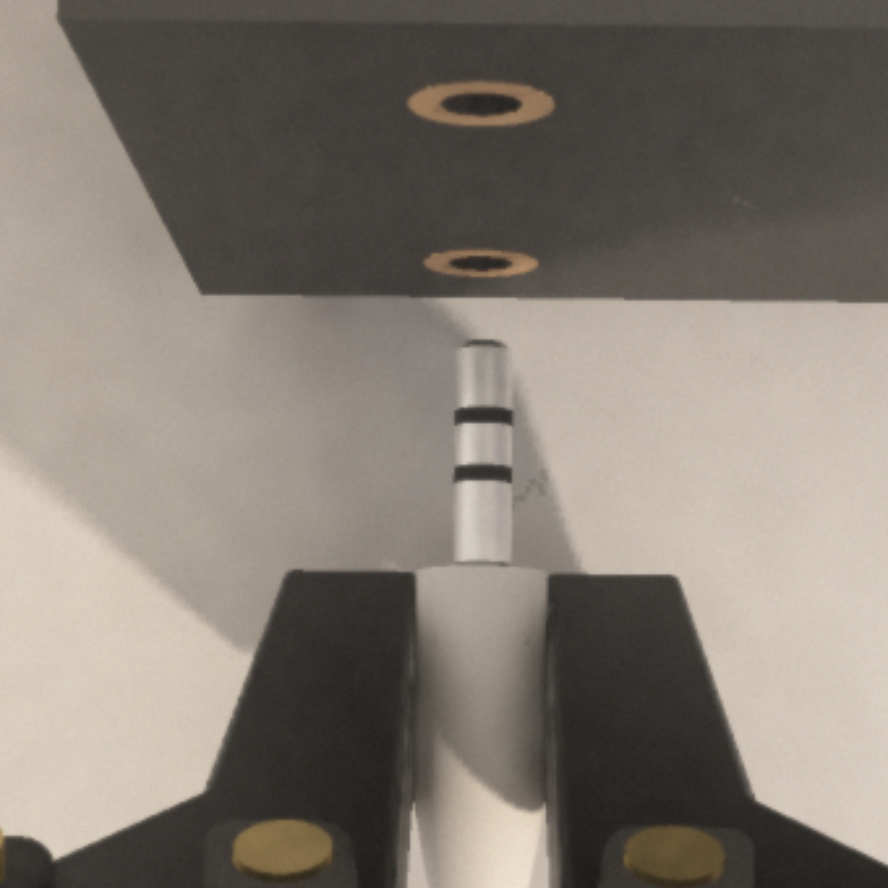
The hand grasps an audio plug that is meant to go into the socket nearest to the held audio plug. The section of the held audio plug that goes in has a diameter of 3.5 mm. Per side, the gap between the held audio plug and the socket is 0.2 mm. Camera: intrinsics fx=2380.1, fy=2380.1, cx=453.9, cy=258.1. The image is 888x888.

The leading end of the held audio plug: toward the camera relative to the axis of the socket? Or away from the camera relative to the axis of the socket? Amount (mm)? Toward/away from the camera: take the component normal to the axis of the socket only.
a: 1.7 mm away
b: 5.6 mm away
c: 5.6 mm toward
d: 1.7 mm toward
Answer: b
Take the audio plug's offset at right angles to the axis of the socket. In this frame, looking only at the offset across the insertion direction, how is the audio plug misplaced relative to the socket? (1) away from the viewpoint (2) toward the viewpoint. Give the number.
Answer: 1
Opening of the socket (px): (480, 262)
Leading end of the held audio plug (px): (484, 343)
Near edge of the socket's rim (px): (480, 255)
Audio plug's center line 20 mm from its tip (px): (480, 673)
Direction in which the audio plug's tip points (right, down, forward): [0.01, -0.97, 0.23]
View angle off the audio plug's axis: 79 deg
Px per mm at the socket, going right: 16.8
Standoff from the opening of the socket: 3.7 mm
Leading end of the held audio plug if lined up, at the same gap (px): (479, 324)
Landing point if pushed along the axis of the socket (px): (485, 283)
